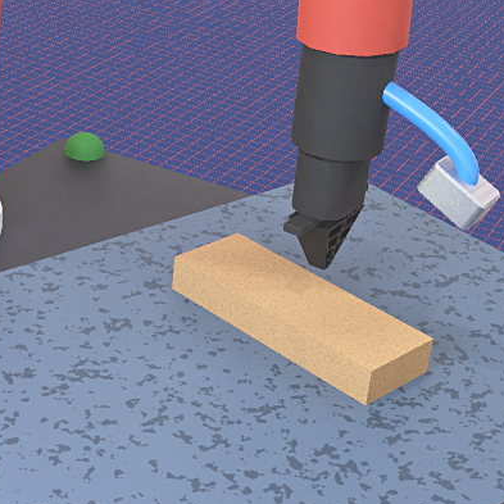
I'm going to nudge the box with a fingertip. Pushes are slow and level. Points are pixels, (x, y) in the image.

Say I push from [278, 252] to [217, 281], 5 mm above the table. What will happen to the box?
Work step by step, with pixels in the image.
In the image, it goes mostly left.
The center of mass is at [296, 312]. Projected to the push's height, it's at [295, 322].
The push's line passes above the center of mass.
Pushing left, above the center of mass, turns it counterclockwise.
Answer: It slides, and turns counterclockwise by about 25° (seen from above).
